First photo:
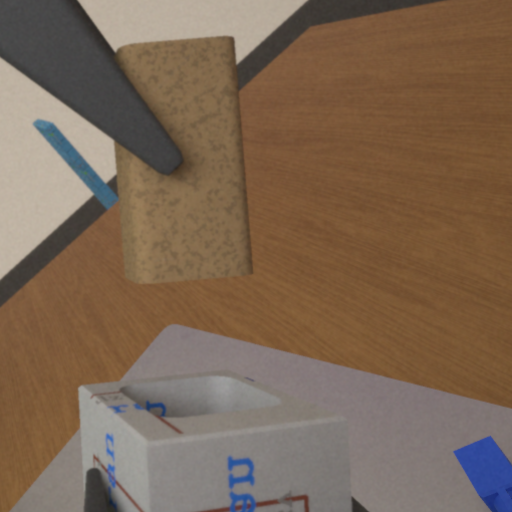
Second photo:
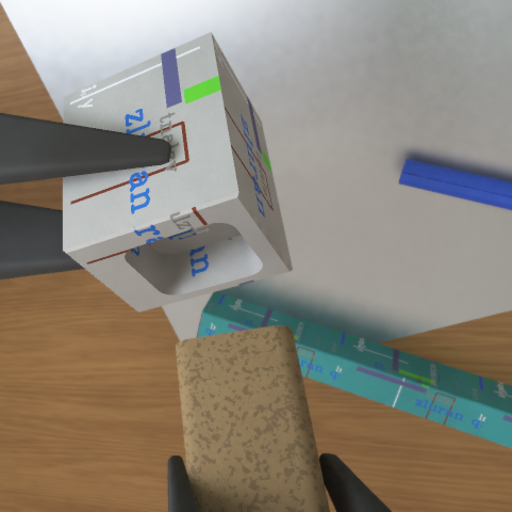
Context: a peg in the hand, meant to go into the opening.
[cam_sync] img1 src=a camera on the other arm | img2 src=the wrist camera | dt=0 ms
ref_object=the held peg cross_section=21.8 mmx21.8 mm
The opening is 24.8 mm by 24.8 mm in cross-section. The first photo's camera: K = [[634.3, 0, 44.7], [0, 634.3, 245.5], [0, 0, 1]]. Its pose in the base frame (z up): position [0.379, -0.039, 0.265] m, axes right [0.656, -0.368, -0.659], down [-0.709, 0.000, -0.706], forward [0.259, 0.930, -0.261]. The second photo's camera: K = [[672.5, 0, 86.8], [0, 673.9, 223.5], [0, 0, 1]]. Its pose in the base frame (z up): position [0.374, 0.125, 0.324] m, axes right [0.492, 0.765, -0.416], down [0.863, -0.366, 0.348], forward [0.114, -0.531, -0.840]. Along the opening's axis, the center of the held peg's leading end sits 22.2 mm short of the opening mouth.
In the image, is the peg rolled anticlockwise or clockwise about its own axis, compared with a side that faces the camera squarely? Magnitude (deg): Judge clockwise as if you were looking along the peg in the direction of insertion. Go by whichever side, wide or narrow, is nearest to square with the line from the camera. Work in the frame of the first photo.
Anticlockwise, 13°

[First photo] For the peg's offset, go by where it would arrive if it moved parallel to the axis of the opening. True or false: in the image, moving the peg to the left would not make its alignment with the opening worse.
False

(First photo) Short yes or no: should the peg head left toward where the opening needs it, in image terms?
No

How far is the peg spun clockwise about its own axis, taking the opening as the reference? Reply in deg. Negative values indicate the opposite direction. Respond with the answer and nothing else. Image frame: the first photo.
12

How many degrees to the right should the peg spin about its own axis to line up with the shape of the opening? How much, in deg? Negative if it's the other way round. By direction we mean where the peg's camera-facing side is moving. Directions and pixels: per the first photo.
12

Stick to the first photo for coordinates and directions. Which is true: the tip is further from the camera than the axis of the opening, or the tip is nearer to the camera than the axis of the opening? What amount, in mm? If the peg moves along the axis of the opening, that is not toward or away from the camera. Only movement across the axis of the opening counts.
Further, 6.3 mm

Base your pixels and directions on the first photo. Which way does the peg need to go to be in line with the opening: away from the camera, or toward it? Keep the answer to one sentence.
It needs to go toward the camera.

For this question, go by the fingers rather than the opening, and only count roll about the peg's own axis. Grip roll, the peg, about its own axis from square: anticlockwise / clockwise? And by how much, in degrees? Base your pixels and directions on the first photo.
Anticlockwise, 19°
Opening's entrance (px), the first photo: (196,394)
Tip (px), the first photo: (184,275)
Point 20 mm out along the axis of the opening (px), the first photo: (190,289)
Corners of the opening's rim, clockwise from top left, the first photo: (113,386), (224,374), (293,403), (160,420)
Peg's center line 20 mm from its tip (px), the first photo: (176,175)
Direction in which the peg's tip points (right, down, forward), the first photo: [0.09, 1.00, 0.02]
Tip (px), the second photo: (239,355)
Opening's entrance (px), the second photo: (194,262)
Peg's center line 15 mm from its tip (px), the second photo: (250,431)
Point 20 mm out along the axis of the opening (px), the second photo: (205,348)
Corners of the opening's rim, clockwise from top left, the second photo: (116,252), (228,217), (268,270), (167,298)
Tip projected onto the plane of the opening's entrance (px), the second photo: (224,257)
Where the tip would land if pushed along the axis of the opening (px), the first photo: (190,386)

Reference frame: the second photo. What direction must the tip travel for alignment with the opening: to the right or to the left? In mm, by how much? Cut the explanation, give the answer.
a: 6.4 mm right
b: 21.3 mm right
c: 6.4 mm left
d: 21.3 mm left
c

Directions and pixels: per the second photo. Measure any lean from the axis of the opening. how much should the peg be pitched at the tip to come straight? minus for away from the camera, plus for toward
+2°

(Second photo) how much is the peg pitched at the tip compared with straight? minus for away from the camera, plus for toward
-2°
